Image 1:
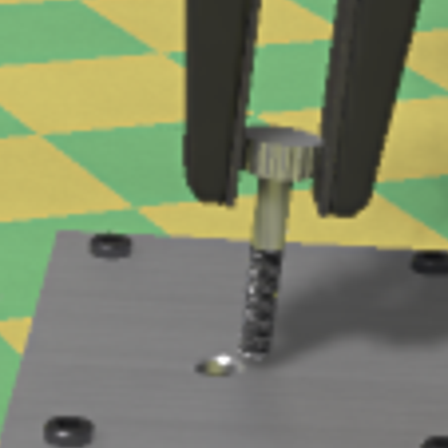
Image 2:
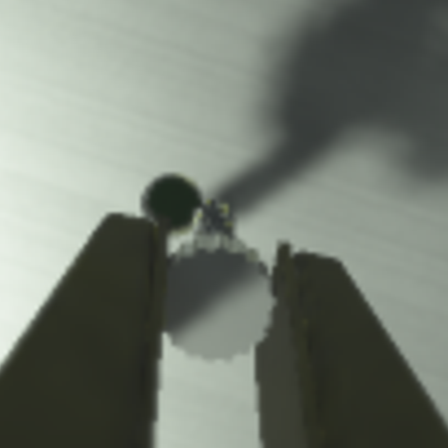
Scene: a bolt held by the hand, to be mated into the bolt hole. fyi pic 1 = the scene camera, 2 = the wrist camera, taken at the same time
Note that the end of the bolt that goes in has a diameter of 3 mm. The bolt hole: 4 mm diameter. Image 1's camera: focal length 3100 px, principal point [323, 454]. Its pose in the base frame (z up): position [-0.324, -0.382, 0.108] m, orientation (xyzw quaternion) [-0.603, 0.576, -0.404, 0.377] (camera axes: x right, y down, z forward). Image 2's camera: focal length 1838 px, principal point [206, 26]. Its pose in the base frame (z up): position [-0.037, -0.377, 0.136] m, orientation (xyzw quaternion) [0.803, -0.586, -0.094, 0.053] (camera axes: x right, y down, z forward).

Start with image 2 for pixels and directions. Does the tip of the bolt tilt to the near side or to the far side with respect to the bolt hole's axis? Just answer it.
Far side
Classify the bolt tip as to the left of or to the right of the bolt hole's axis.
Right
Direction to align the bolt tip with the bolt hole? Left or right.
Left
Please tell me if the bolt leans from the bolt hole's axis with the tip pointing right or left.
Left
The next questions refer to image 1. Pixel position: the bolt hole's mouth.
[217, 366]
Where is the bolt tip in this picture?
[253, 352]
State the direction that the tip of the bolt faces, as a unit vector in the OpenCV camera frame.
[-0.13, 0.93, 0.33]
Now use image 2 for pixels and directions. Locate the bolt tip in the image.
[213, 219]
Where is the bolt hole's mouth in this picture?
[173, 204]
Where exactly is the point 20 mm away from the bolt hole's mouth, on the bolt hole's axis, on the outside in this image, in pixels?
[137, 301]
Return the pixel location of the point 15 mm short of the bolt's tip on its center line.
[214, 284]
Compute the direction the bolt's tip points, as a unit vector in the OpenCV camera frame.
[0.00, -0.16, 0.99]
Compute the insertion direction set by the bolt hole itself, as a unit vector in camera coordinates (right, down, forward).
[0.09, -0.20, 0.98]
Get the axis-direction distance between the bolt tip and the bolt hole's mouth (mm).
1.3 mm
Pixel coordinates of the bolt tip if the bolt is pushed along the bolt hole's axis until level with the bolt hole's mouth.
[215, 213]
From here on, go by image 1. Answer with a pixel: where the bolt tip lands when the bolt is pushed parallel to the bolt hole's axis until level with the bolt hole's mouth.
[252, 366]
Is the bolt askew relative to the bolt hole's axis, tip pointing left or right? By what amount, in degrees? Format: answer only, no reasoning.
Left, 4 degrees
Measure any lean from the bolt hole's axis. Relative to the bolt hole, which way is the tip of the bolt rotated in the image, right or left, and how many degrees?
Left, 4 degrees
